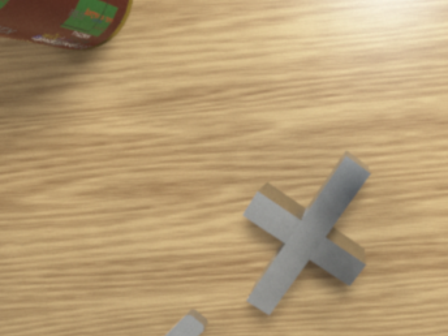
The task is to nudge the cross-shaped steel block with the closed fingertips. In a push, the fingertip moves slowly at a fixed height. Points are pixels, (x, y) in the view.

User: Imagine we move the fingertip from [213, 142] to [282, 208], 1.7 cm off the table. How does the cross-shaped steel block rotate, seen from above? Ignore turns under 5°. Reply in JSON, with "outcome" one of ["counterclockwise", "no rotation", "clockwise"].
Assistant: {"outcome": "no rotation"}
